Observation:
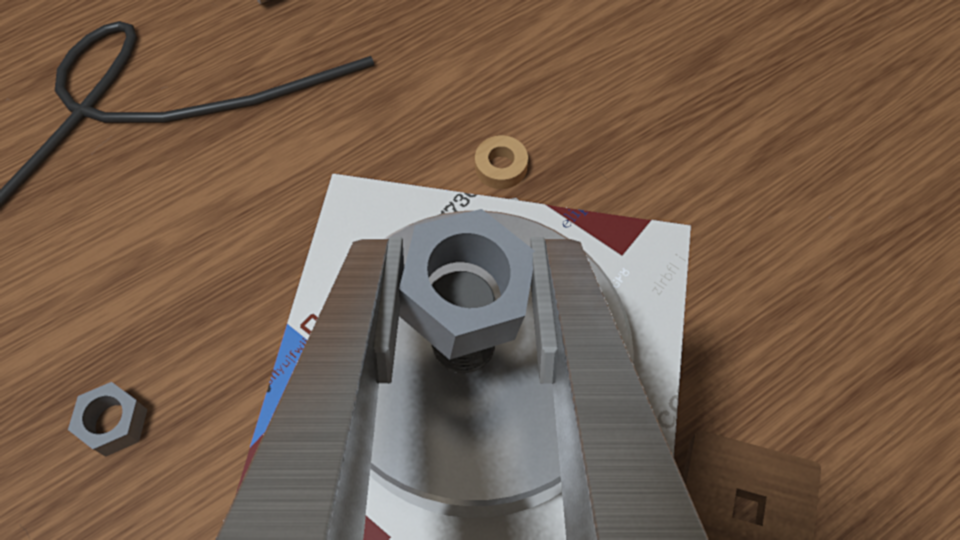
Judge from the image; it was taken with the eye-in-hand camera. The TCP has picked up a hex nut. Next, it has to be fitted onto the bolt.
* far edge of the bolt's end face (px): (458, 270)
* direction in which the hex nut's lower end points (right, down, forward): [-0.11, 0.44, 0.89]
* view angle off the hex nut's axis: 25°
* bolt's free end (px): (460, 301)
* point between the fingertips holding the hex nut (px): (466, 252)
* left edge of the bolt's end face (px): (425, 303)
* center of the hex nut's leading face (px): (462, 297)
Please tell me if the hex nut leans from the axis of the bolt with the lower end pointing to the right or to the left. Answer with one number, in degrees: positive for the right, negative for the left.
-7
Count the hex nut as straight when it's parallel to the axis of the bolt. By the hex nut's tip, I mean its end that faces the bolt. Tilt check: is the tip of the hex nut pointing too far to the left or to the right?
left
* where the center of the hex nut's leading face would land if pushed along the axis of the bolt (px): (462, 301)
